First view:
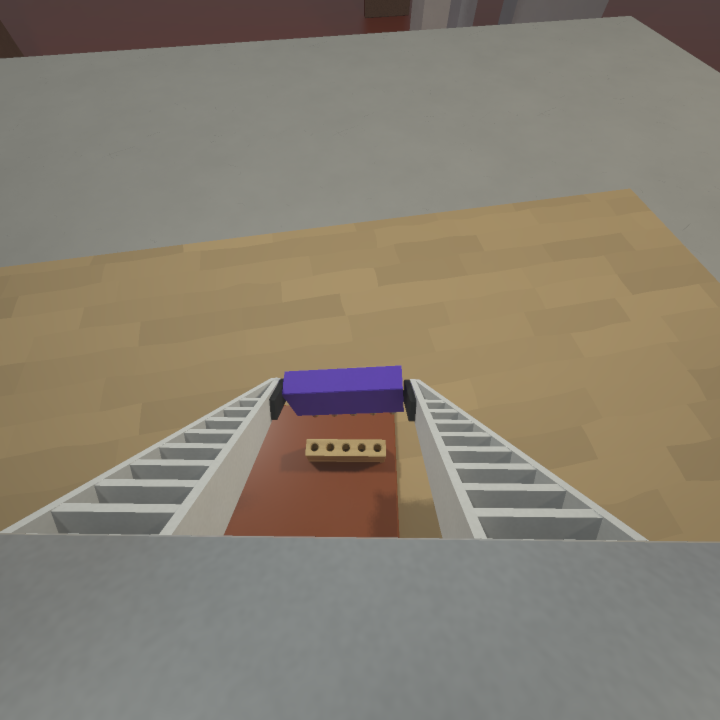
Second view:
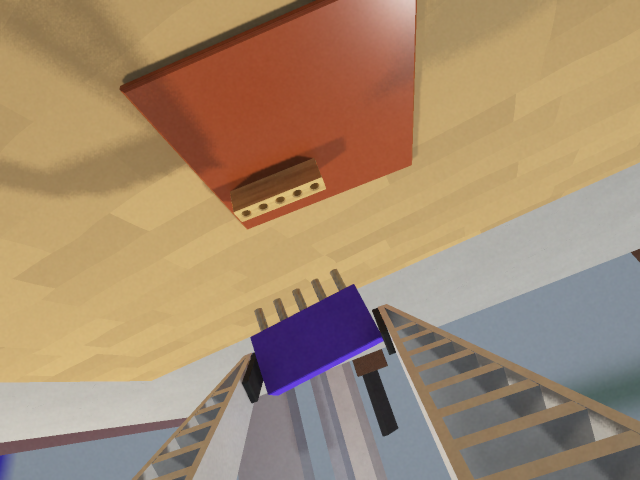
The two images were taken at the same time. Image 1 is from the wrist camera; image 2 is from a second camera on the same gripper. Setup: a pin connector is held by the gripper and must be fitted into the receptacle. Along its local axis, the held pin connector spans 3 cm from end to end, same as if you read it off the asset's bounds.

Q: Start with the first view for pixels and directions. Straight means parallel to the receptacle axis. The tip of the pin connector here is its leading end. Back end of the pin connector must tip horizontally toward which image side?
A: Right
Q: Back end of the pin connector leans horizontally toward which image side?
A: Left
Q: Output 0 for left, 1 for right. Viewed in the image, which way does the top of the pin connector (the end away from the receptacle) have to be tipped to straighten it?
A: 1
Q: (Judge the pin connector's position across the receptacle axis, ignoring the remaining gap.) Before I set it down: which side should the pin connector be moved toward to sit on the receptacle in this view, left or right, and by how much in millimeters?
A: Left, 5 millimeters
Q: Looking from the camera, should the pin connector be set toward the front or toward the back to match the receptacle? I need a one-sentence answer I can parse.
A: It should be set toward the front.
